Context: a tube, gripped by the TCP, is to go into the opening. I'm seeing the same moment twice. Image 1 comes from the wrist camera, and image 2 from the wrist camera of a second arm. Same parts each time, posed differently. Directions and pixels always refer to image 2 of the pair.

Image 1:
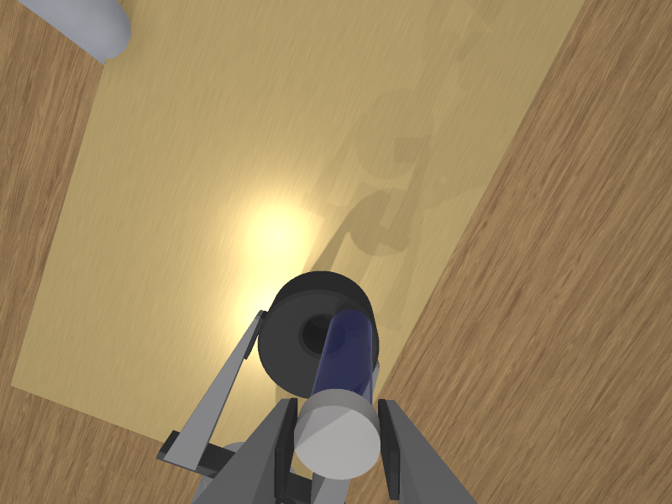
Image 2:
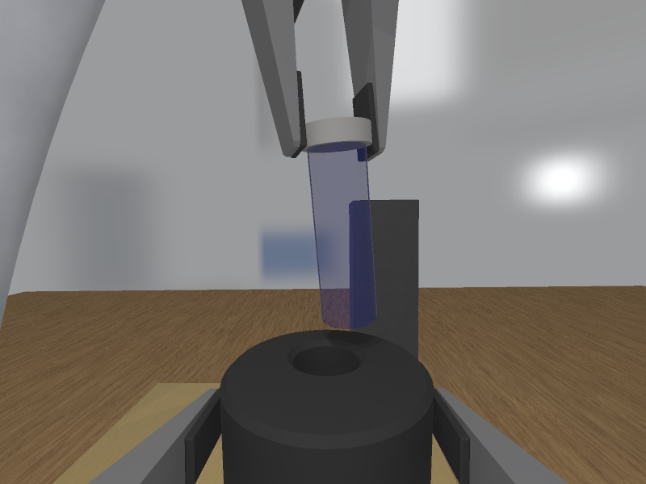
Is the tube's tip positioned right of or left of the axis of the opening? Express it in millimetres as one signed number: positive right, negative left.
9
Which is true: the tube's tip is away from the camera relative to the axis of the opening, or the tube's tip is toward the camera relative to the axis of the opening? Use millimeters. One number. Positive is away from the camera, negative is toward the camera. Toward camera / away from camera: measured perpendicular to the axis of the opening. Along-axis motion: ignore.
15
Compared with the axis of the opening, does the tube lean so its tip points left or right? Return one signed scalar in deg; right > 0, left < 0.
4

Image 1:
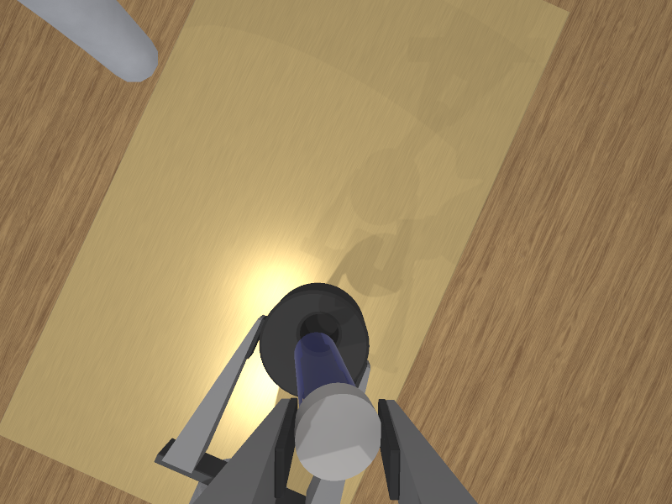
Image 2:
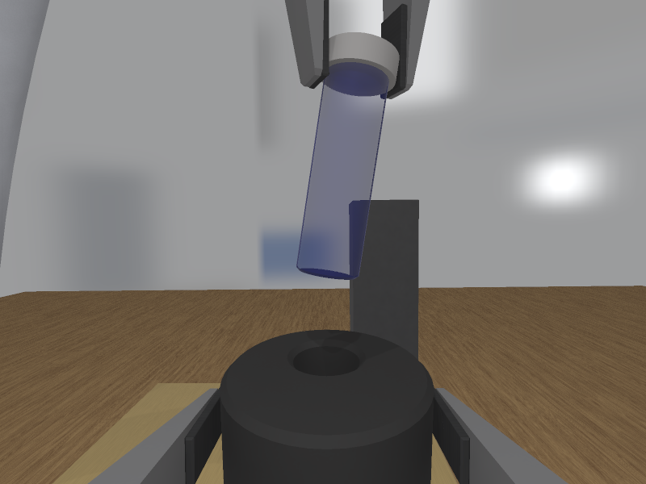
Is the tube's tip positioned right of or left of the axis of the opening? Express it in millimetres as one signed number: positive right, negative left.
0
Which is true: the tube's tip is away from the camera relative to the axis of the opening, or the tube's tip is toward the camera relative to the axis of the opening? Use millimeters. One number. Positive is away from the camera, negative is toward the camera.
-1
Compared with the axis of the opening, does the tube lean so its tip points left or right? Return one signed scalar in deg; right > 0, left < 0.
-9

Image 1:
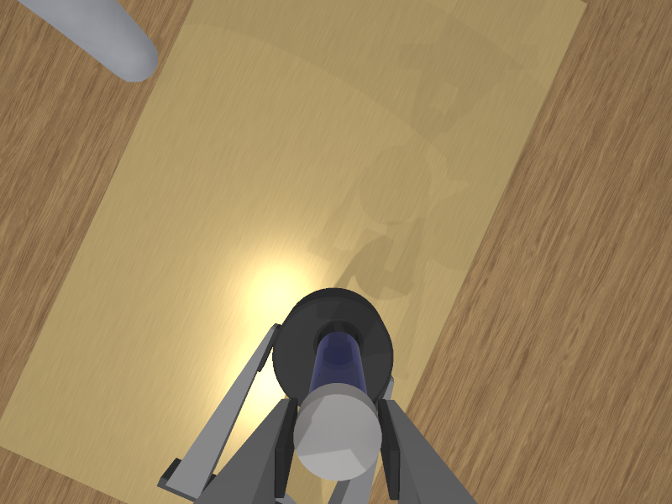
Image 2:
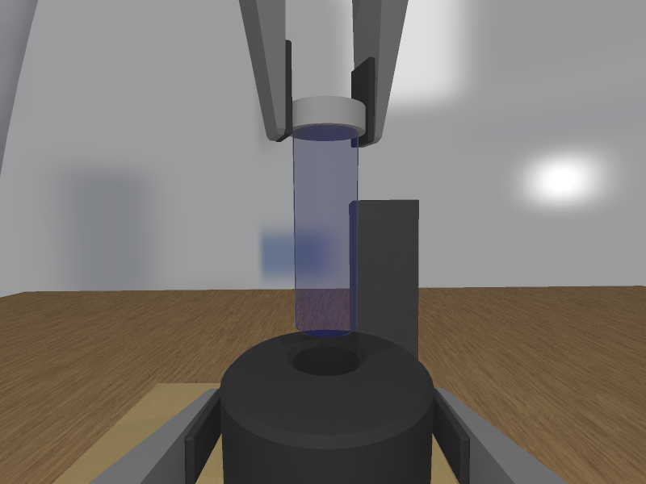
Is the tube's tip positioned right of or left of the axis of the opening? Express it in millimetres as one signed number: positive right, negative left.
0
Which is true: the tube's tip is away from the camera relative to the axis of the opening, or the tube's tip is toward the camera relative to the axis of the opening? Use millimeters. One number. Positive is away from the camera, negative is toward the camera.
0
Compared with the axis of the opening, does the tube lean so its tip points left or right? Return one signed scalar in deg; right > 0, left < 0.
0

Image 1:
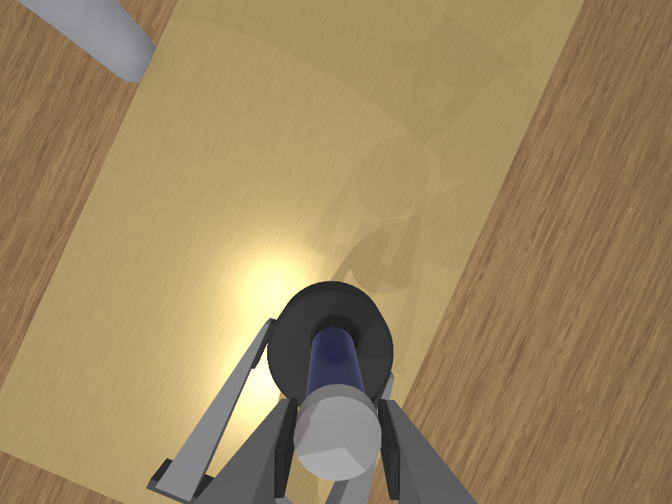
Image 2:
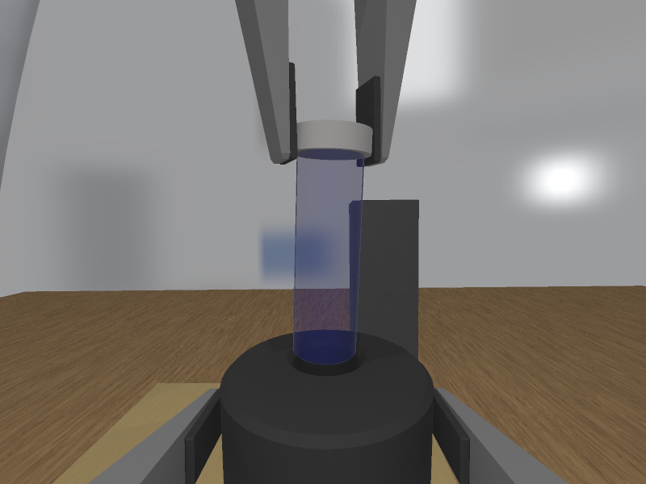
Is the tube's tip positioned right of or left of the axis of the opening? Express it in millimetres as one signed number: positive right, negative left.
-1
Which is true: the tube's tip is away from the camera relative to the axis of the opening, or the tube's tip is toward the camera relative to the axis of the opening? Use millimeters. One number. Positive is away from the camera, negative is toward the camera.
-3
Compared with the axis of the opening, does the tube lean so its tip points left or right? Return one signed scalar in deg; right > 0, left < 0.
-2
